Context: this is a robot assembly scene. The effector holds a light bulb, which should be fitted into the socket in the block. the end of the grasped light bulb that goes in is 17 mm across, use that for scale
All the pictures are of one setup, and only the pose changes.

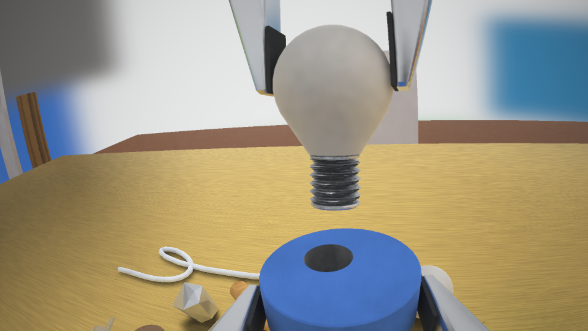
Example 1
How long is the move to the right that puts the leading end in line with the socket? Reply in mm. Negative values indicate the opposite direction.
-3.6
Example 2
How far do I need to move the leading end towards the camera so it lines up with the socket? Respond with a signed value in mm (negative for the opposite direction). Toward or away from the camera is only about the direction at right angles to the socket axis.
-3.3
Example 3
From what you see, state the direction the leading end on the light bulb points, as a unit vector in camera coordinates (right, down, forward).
[0.03, 0.99, 0.11]

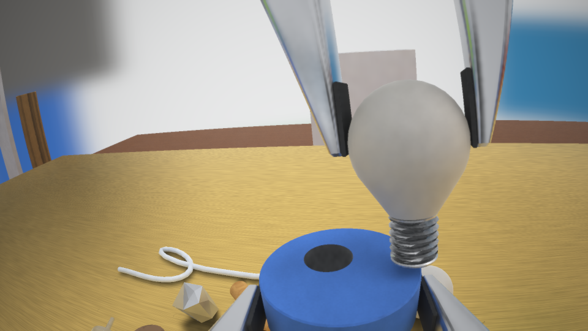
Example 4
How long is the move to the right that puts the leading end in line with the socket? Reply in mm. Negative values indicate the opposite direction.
-30.7
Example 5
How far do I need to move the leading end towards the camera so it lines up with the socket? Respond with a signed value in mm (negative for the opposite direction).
-7.1
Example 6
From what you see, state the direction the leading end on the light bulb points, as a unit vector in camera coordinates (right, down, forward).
[0.13, 0.98, 0.15]

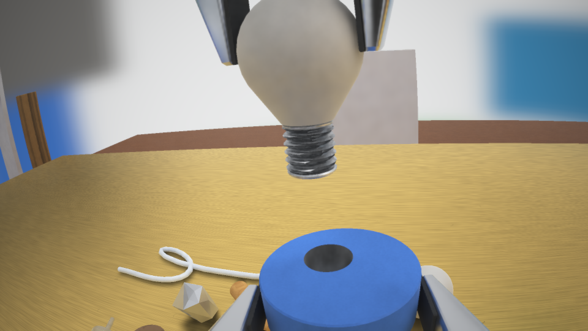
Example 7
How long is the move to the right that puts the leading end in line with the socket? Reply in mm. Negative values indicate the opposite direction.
+3.2
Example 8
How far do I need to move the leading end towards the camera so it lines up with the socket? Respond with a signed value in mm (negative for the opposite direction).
+0.7
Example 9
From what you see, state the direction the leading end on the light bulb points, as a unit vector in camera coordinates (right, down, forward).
[0.11, 0.94, 0.31]

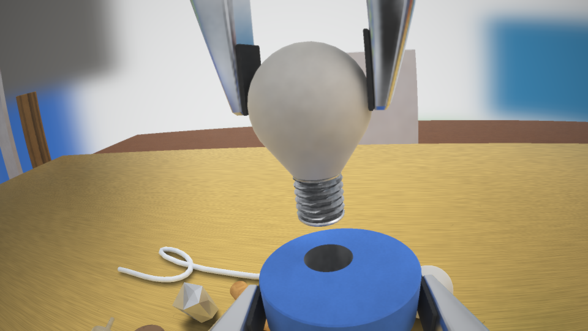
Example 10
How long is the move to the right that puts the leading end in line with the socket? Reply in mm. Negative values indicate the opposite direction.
+1.4
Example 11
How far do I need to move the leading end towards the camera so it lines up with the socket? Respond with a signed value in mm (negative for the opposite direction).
+1.1
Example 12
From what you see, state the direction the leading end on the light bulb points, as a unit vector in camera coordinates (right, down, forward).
[0.12, 0.94, 0.32]

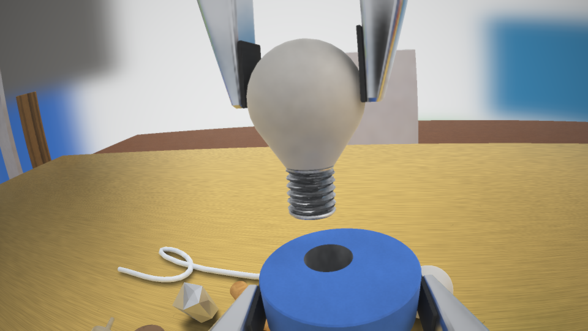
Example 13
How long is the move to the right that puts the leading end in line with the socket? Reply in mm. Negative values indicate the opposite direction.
+4.4
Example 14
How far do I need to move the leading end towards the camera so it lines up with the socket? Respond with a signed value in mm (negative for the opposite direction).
+1.3
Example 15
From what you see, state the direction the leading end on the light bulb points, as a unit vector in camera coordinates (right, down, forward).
[0.06, 0.98, 0.20]

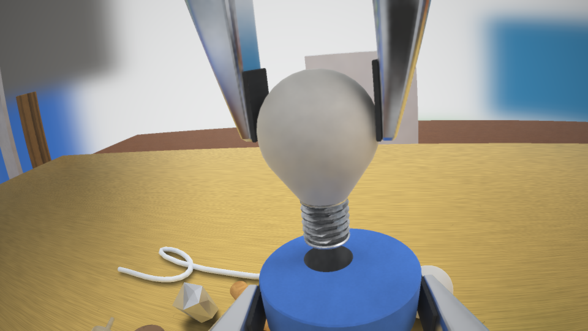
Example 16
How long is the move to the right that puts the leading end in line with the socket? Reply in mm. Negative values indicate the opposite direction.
0.0
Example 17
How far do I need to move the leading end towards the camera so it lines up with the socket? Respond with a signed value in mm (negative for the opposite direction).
0.0
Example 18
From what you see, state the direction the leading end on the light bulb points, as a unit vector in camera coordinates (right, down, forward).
[0.11, 0.94, 0.31]

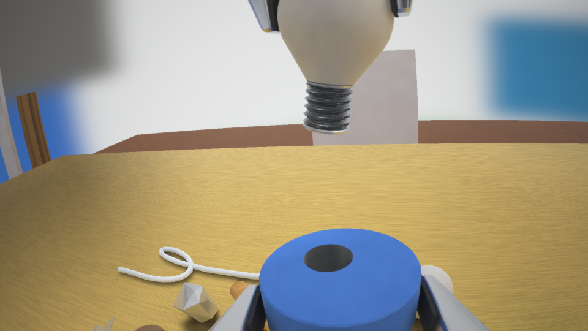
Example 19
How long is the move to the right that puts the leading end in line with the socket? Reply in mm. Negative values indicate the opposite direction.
-2.6
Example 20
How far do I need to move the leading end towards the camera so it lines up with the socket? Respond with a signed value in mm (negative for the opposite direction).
+13.2
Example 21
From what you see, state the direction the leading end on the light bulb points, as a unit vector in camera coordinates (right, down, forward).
[-0.07, 0.92, 0.38]
